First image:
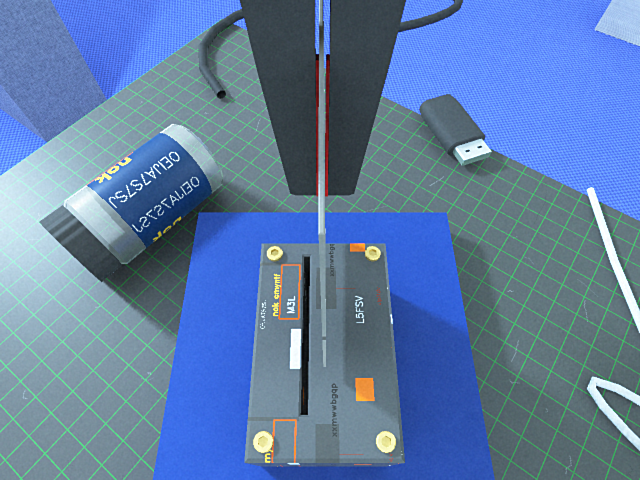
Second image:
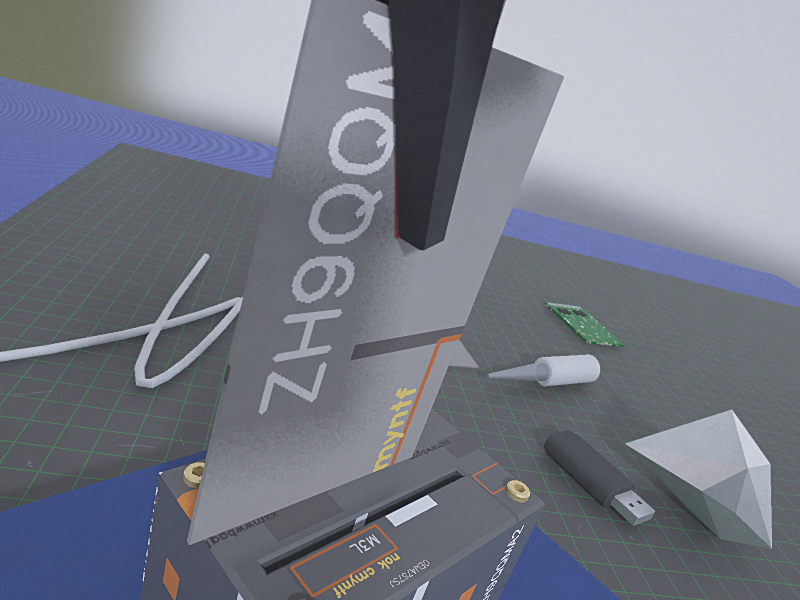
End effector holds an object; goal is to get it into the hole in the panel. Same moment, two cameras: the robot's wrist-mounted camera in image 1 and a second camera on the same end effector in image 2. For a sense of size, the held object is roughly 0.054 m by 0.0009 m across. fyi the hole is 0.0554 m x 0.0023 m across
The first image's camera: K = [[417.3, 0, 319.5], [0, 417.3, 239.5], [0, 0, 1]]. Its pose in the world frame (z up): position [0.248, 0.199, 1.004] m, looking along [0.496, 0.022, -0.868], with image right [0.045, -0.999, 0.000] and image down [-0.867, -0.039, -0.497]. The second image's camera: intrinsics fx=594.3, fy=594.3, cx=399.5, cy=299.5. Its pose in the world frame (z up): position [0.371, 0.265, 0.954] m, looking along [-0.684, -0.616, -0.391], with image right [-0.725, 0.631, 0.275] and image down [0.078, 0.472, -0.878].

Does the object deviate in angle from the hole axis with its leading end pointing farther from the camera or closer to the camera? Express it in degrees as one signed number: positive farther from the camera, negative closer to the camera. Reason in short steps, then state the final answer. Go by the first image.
If it were straight, the object would be seen about 23° from end-on
It's seen about 22° from end-on
Its top leans 23 - 22 = 1° closer to the camera, so its leading end points farther from the camera
Answer: 1
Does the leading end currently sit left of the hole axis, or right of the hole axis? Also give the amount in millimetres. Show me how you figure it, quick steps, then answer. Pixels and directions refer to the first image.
Leading end at (324, 286), hole at (305, 327)
Gap along the axis ≈ 5.1 mm
Pushed straight in, it lands at (324, 292)
Its miss has a component of 19.4 px right
Scale that way ≈ 2.87 px/mm
Offset = 19.4 / 2.87 = 6.8 mm
Answer: Right, 6.8 mm
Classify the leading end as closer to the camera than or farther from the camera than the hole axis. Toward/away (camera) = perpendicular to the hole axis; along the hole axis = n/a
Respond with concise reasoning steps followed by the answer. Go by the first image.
The first image: leading end at (324, 286), hole at (305, 327)
The second image: leading end at (317, 493), hole at (378, 511)
Let g be the gap along the axis, d the offset away from the first image's camera, and s the offset to the right in the first image
s ≈ 6.8 mm
In the first image it looks 13.0 mm out along the axis: 0.31 g + 0.95 d - 0.07 s = 13.0
In the second image it looks -0.9 mm out along the axis: 0.74 g - 0.57 d + 0.36 s = -0.9
Solving: g = 5.1 mm, d = 12.5 mm
Answer: Farther
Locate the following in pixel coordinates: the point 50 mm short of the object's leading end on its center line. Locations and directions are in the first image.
(323, 208)
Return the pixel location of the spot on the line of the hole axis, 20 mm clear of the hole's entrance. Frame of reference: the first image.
(303, 306)
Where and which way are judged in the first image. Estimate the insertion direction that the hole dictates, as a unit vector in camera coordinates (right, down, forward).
[0.00, 0.50, 0.87]
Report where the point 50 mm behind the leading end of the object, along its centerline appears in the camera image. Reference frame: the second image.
(393, 265)
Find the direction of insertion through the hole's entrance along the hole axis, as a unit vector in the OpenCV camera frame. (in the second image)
[-0.27, 0.88, 0.39]
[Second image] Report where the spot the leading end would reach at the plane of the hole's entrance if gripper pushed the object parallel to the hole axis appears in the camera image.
(311, 512)
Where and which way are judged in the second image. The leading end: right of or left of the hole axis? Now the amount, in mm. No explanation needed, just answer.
Left, 12.8 mm
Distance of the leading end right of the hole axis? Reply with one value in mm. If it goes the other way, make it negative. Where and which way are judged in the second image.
-12.8
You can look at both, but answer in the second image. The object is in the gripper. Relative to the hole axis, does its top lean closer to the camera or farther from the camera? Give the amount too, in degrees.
Farther, 1 degree
